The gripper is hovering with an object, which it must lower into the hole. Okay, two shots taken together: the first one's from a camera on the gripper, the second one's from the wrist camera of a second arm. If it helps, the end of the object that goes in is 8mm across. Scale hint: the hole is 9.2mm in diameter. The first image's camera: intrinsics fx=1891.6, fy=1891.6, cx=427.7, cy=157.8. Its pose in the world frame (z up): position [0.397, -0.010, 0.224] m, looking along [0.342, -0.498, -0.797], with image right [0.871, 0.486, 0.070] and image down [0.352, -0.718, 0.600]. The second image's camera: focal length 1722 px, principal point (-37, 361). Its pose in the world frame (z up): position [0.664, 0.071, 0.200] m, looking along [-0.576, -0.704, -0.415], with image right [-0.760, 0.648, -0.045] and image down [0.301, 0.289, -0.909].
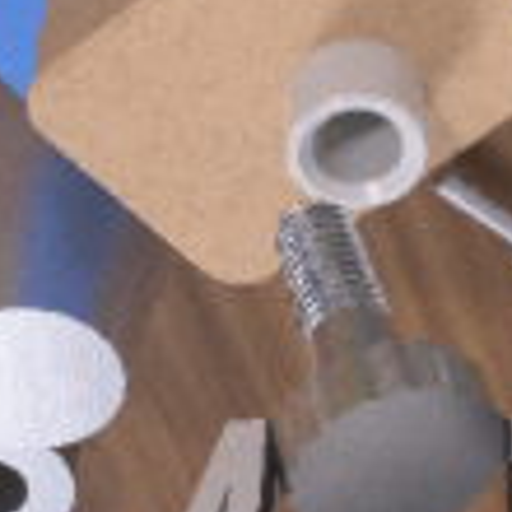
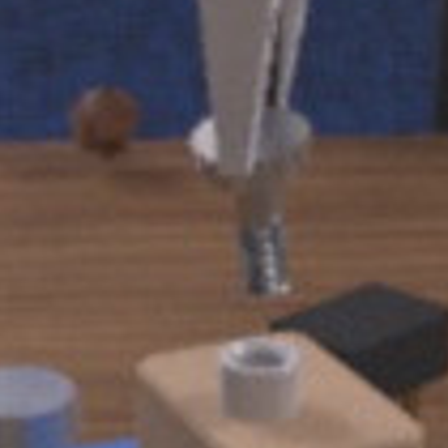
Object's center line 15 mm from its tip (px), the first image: (352, 342)

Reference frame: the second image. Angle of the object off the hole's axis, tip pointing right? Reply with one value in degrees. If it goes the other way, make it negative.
6.4

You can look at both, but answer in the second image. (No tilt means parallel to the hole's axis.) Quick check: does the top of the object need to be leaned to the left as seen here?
No.
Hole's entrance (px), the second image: (259, 355)

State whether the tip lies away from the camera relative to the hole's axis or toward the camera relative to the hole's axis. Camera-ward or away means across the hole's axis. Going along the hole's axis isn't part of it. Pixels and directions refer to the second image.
Away

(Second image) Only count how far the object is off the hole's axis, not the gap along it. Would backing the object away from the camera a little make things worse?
Yes
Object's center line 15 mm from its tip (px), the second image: (258, 211)
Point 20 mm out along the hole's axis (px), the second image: (263, 246)
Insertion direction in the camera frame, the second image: [0.05, 0.91, 0.42]
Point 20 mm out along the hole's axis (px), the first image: (367, 288)
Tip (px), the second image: (266, 286)
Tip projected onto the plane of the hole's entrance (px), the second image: (264, 344)
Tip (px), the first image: (312, 228)

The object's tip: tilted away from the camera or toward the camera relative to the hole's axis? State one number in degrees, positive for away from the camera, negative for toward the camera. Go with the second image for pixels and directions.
11.3

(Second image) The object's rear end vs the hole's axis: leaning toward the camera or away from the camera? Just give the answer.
Toward
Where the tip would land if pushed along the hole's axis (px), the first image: (309, 158)
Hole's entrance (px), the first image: (357, 154)

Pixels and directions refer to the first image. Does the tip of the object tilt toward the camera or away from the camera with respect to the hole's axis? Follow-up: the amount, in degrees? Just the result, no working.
Toward, 4.5 deg

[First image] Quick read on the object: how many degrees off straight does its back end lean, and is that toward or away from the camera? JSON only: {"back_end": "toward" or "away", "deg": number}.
{"back_end": "away", "deg": 4.5}
